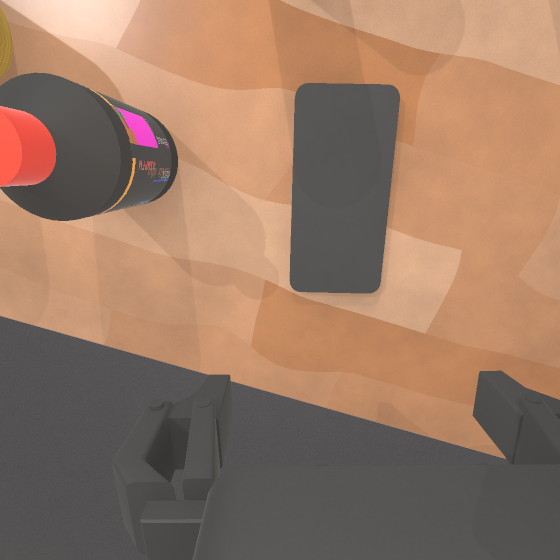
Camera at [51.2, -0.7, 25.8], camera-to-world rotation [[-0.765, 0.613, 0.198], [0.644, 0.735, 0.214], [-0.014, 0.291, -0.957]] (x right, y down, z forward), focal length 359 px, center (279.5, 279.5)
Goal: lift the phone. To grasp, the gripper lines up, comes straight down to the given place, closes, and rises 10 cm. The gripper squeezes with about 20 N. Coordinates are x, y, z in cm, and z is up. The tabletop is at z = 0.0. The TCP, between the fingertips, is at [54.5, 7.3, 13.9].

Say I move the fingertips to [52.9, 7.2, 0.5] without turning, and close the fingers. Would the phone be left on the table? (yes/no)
no

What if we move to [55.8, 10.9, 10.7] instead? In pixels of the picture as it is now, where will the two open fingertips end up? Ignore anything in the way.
[268, 420] and [456, 418]

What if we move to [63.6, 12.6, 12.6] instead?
[171, 551] and [357, 550]

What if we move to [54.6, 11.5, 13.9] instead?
[298, 466] and [527, 464]

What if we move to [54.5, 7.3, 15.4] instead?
[225, 422] and [497, 419]

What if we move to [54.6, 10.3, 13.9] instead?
[278, 448] and [511, 446]

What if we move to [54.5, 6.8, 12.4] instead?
[228, 366] and [450, 363]

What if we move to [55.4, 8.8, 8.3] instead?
[252, 362] and [422, 360]
